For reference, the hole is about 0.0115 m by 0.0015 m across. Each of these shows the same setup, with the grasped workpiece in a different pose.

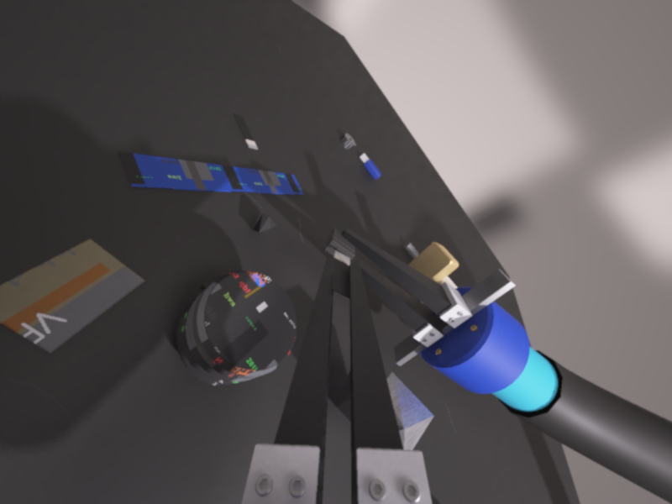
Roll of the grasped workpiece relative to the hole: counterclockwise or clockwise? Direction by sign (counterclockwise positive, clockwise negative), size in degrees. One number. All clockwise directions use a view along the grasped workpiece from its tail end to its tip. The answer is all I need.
+8
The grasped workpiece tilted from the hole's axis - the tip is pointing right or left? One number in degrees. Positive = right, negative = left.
-1
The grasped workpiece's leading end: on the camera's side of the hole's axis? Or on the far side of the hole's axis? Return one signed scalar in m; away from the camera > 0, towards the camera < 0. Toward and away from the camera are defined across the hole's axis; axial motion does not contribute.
-0.0030

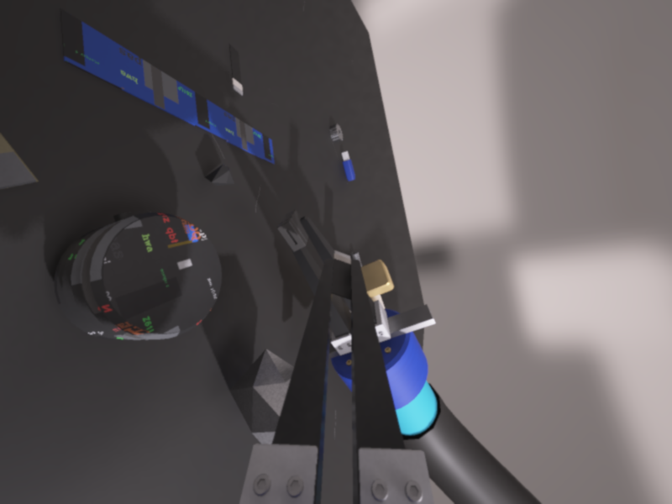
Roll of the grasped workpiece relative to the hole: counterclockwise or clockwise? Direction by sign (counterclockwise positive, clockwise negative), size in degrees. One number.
+39
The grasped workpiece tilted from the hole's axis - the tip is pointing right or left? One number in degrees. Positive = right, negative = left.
0
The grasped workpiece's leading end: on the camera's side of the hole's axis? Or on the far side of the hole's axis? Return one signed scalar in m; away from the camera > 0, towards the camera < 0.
+0.0028

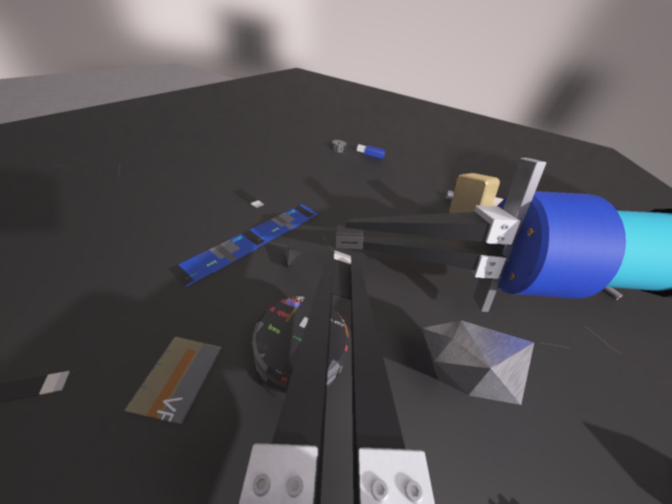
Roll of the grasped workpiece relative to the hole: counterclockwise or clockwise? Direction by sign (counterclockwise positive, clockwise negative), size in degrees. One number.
-21
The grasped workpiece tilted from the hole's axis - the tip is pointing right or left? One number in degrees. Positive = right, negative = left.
-2
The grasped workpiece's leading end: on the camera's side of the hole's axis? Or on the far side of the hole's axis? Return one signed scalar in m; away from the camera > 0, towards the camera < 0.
-0.0002

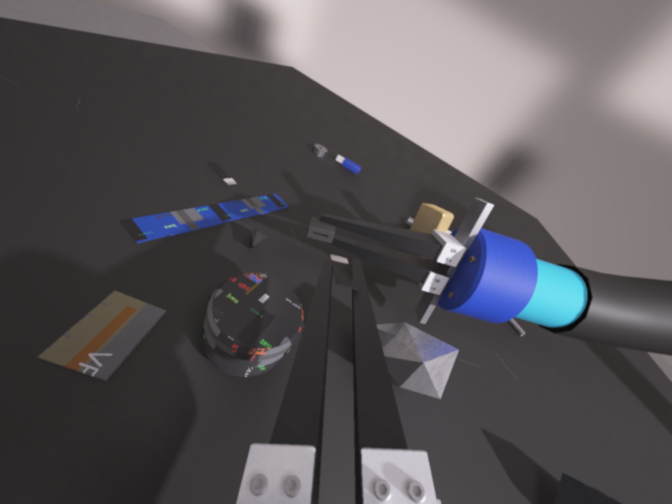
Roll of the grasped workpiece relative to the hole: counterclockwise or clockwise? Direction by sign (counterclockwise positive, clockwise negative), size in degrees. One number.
-1
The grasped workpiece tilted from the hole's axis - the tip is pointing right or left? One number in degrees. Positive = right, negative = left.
-4
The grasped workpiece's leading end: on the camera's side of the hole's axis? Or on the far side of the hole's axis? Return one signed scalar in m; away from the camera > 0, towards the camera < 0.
+0.0036

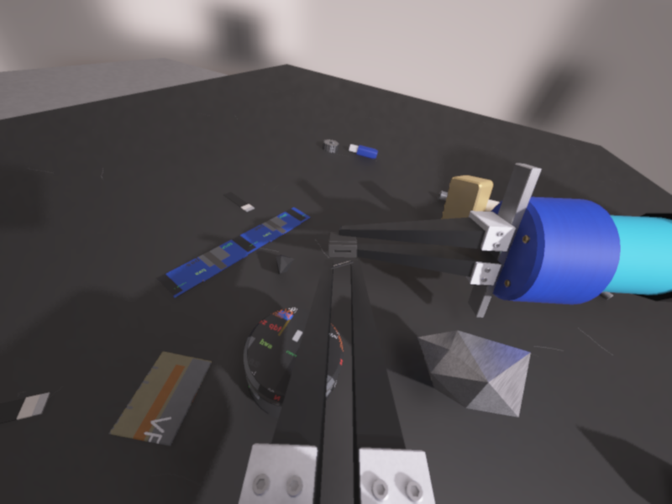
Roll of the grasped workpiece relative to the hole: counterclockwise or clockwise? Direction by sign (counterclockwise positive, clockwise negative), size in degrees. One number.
+18
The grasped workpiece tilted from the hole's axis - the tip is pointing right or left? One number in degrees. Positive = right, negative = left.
0
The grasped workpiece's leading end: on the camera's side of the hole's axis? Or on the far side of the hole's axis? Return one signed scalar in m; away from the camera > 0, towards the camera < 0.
+0.0026

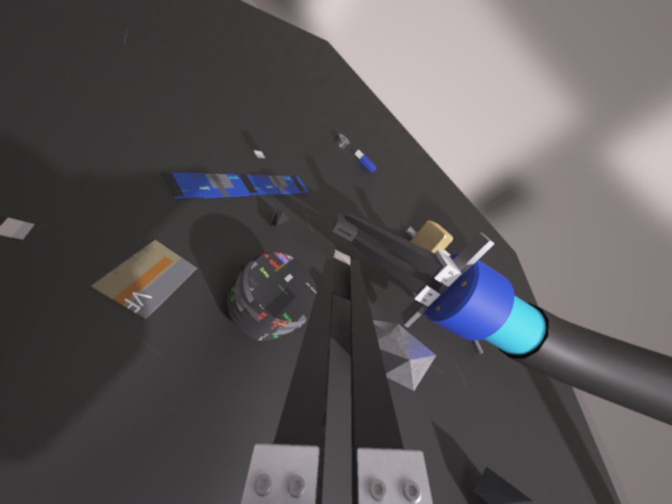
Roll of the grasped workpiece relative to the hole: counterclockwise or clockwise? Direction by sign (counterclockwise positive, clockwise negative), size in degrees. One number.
+2
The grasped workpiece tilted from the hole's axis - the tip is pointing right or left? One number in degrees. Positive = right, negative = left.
0
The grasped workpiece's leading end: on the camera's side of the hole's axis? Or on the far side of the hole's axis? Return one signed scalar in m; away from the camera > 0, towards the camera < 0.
-0.0075
